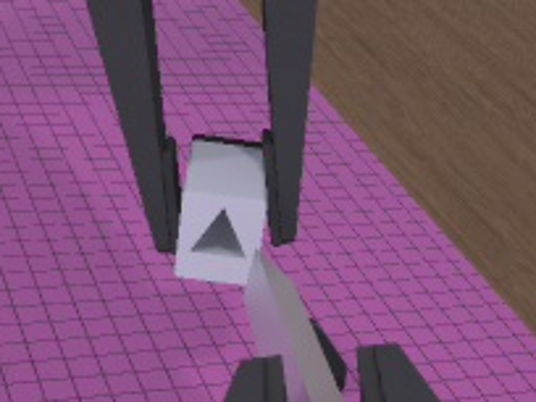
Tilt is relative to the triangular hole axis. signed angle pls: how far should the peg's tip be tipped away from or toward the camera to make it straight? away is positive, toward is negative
-5.5°
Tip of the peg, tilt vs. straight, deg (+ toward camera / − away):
-5.5°
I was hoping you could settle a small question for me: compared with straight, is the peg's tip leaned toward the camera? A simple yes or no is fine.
No
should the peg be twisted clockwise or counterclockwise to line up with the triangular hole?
clockwise
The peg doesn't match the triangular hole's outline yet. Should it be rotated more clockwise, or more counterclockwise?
It should be rotated more clockwise.
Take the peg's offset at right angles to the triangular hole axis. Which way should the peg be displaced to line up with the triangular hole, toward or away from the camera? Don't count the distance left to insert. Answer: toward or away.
toward
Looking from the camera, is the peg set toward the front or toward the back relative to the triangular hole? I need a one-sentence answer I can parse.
It is set toward the back.
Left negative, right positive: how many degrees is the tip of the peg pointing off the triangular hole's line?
-5.6°
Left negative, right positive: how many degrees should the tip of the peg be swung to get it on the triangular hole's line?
5.6°
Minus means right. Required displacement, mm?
6.4 mm
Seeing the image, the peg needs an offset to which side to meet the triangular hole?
The left
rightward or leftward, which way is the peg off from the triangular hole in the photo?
rightward
